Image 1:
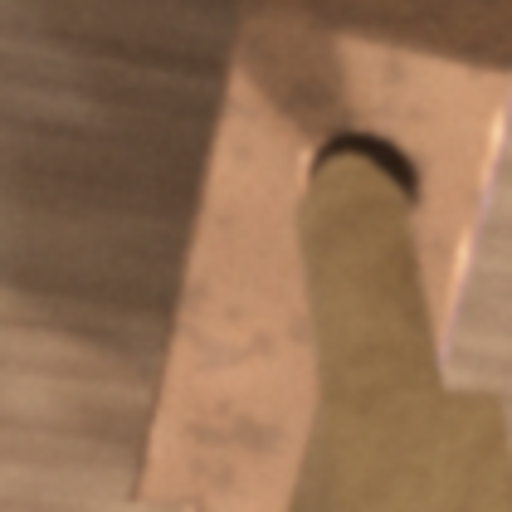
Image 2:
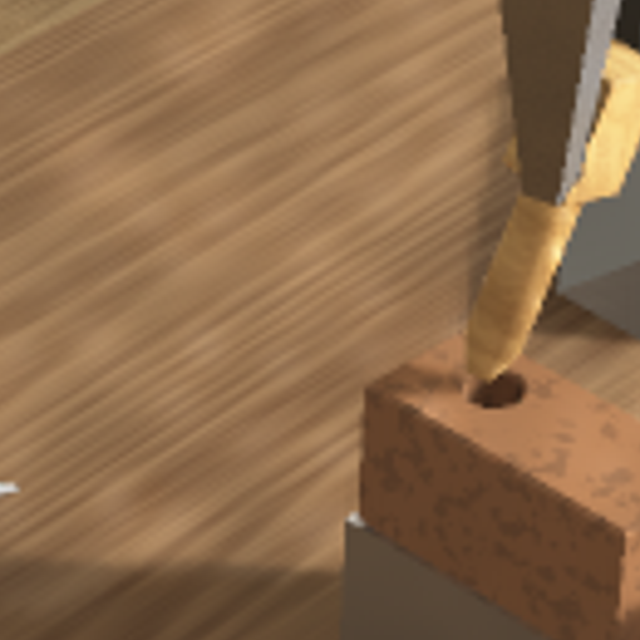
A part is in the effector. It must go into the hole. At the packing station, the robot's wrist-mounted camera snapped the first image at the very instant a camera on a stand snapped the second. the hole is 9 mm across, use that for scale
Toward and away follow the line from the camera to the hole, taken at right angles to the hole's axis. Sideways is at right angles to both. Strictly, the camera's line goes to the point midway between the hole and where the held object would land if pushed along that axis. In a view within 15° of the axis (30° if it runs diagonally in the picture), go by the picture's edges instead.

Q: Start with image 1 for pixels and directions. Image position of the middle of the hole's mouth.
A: x=360, y=181

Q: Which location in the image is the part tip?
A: x=346, y=177

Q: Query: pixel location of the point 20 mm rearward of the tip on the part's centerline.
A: x=372, y=333

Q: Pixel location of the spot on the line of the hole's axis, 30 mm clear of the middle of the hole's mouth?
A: x=296, y=367

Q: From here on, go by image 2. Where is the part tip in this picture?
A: x=480, y=371

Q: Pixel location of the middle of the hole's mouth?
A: x=492, y=387

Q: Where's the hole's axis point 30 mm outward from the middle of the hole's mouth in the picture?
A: x=504, y=214

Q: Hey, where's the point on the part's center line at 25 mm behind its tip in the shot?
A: x=540, y=225

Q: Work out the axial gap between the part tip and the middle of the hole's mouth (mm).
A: 2.6

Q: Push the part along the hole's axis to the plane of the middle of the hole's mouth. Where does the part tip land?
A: x=479, y=386

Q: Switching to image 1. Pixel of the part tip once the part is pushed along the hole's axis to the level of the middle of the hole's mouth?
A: x=351, y=163

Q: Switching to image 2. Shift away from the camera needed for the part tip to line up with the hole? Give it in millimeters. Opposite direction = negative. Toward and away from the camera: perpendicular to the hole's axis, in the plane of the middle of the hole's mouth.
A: -0.2

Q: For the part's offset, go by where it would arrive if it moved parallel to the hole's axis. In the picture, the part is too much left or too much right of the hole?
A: Too much left

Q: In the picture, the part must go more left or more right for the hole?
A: More right

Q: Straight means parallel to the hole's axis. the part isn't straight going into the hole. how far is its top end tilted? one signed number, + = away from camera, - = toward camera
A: +7.1°

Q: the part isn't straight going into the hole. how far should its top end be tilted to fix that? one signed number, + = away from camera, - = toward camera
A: -7.1°
